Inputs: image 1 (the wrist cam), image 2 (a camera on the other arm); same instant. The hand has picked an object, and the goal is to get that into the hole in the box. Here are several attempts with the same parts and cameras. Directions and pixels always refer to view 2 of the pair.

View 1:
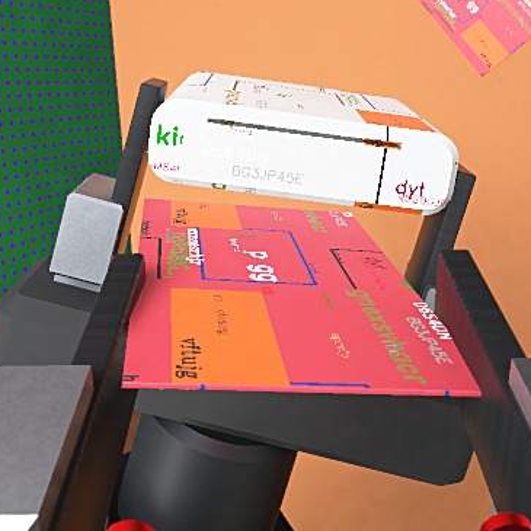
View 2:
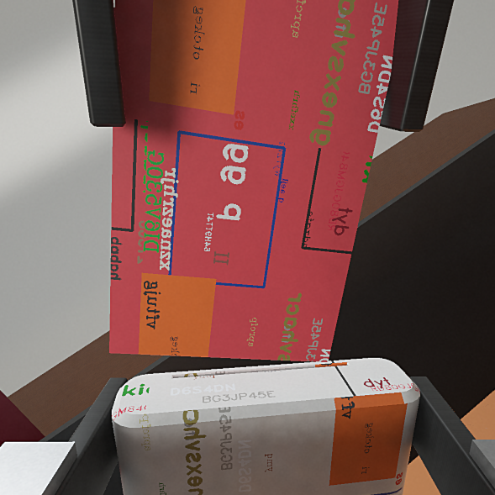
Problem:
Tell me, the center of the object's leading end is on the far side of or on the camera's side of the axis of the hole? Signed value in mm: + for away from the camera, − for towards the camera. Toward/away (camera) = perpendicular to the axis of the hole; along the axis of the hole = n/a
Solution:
-19.8
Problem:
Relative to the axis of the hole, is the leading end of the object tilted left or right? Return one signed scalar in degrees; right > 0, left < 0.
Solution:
-8
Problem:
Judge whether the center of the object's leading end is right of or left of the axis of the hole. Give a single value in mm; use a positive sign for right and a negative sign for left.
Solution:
-10.6
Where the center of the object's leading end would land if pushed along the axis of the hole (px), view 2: (225, 409)
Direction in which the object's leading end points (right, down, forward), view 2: [-0.13, 0.93, 0.33]

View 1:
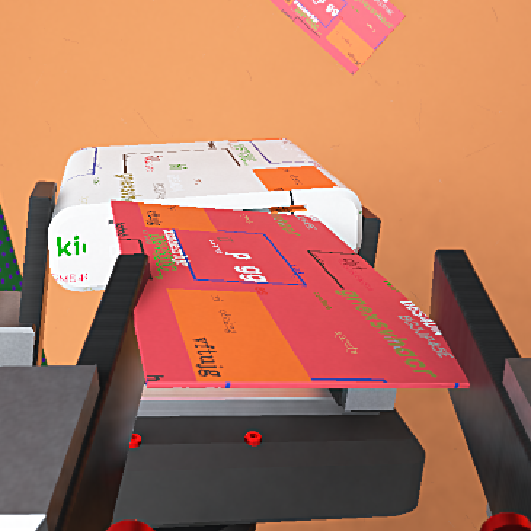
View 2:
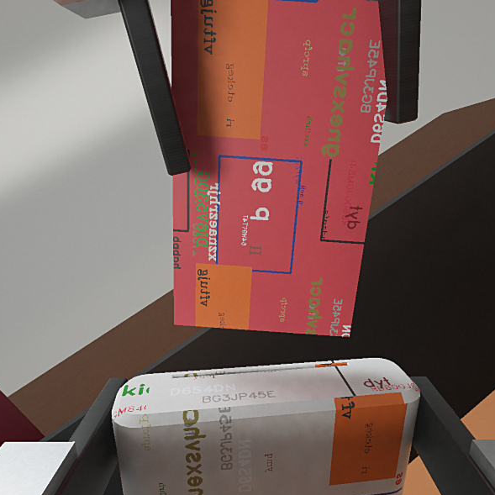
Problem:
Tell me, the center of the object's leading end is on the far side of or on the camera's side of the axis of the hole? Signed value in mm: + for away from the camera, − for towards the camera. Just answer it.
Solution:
+4.7
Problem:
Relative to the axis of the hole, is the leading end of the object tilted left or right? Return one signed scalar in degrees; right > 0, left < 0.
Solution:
-3
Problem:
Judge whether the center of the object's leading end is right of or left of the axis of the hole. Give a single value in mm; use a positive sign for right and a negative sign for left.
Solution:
-0.6
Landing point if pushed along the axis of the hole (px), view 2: (261, 362)
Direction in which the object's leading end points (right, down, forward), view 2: [-0.06, 0.93, 0.35]

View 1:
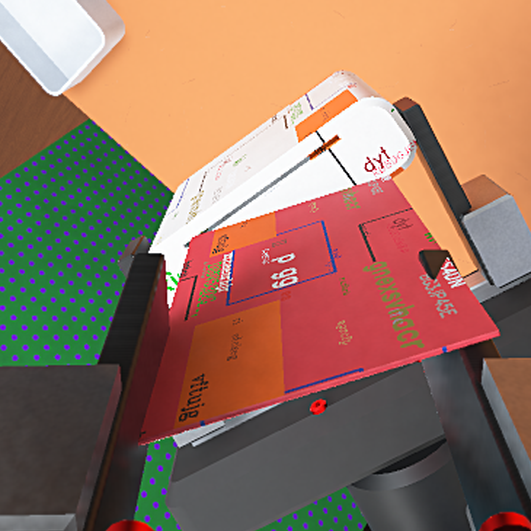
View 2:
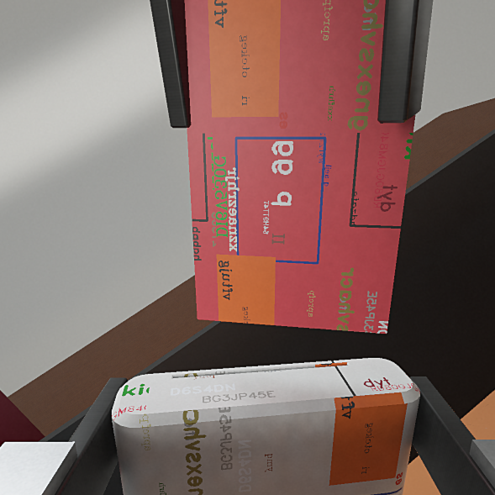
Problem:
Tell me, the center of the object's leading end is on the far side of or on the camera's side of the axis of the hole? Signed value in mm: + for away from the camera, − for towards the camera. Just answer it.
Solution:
-2.7
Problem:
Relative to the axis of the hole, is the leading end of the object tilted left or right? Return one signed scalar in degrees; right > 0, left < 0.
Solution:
0
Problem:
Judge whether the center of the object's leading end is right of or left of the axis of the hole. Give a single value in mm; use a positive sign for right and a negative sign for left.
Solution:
+7.2
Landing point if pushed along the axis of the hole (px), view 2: (286, 375)
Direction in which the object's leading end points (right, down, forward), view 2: [0.00, 0.93, 0.36]

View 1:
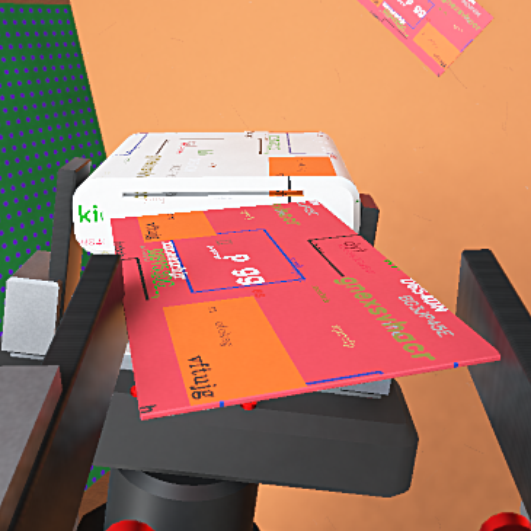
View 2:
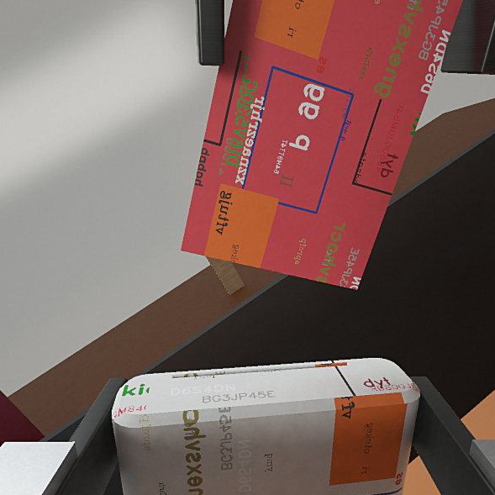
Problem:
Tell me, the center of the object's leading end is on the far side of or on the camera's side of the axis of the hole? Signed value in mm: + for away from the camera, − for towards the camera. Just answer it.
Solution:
+4.8
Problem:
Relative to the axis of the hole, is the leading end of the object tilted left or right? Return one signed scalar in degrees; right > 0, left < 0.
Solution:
-15
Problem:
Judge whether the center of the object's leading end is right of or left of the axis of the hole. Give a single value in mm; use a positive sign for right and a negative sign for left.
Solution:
+2.6
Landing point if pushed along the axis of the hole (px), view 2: (271, 362)
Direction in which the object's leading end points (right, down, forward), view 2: [-0.26, 0.91, 0.32]

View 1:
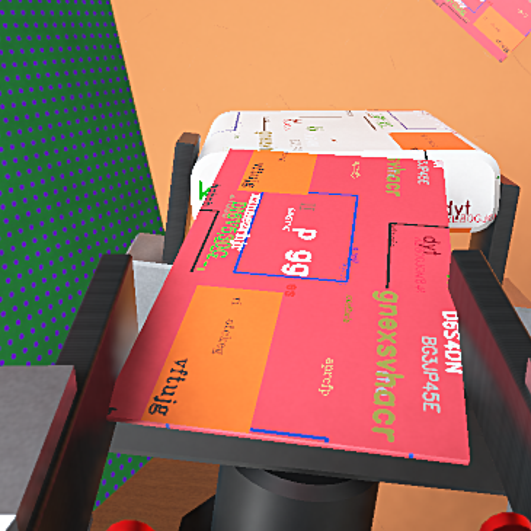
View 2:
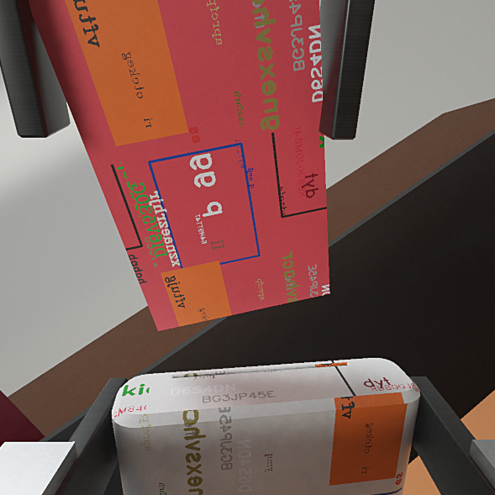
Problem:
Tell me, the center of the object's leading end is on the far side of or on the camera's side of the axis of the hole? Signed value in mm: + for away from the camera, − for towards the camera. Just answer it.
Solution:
+7.0
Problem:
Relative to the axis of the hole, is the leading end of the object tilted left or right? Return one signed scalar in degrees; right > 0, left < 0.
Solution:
+8
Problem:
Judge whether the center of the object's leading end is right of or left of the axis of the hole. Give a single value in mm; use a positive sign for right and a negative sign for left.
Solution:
-5.7
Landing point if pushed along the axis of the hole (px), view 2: (245, 358)
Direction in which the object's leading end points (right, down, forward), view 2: [0.14, 0.77, 0.62]

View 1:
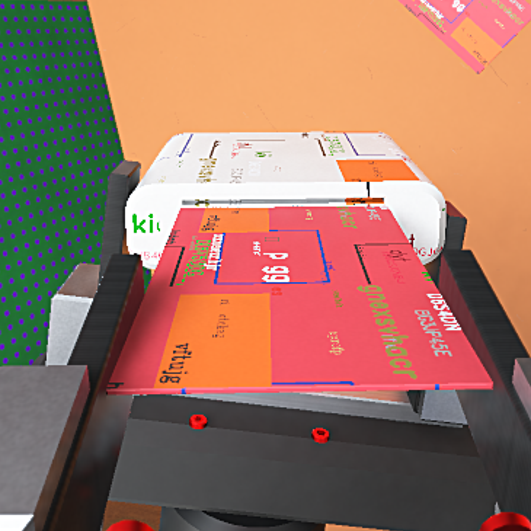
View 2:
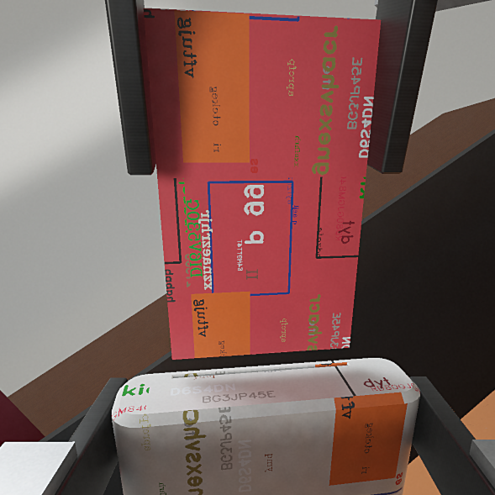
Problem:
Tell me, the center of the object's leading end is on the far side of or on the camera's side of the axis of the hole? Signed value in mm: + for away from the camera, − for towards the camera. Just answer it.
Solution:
0.0
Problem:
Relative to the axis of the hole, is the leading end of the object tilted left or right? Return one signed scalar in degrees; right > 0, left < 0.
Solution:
0
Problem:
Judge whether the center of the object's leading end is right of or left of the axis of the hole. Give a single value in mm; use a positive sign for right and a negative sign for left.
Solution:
0.0
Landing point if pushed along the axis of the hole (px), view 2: (263, 369)
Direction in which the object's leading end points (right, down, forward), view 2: [0.00, 0.93, 0.36]
